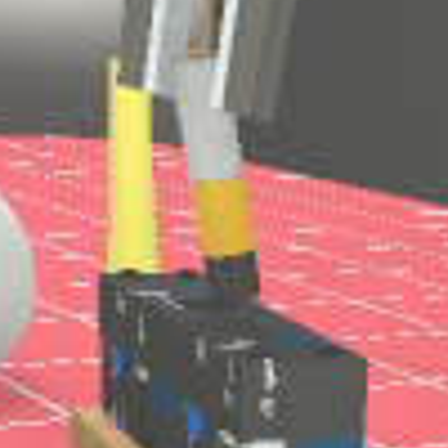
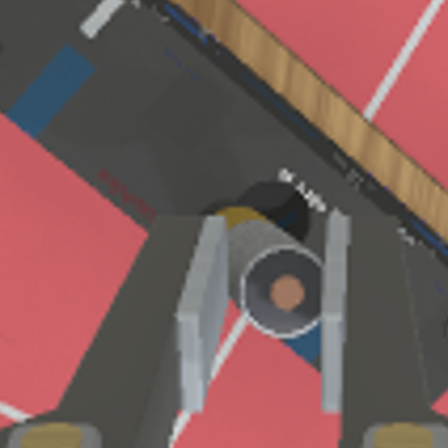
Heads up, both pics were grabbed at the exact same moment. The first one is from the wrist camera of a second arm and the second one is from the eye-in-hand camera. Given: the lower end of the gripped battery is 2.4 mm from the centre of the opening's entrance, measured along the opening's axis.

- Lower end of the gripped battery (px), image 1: (236, 296)
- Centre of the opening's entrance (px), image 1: (203, 305)
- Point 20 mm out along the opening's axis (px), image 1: (204, 201)
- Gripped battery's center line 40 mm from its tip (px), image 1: (200, 80)
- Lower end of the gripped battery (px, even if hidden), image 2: (227, 236)
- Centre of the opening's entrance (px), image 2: (271, 219)
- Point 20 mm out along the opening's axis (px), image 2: (278, 259)
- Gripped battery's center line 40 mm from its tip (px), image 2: (279, 285)
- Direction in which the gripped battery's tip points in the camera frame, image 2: [-0.25, -0.14, 0.96]
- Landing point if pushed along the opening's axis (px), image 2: (226, 231)
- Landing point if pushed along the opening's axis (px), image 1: (235, 308)
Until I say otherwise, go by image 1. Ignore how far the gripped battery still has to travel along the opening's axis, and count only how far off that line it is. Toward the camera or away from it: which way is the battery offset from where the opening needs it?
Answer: Toward
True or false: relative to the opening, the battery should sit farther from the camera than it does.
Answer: True
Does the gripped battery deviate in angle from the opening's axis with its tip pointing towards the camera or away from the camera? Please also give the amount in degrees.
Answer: Away, 3°
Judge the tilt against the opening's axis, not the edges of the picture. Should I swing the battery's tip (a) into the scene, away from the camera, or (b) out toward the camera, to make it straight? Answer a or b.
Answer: b
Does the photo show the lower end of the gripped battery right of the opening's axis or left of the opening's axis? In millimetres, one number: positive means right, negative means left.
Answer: 6
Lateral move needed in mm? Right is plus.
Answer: -6 mm
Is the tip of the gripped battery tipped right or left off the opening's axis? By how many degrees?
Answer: Right, 10°
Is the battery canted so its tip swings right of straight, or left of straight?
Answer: Right
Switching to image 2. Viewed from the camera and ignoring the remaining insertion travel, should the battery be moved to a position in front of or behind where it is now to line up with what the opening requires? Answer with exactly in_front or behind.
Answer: in_front
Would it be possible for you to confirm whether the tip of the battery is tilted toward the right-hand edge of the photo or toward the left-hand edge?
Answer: It is tilted toward the left-hand edge.
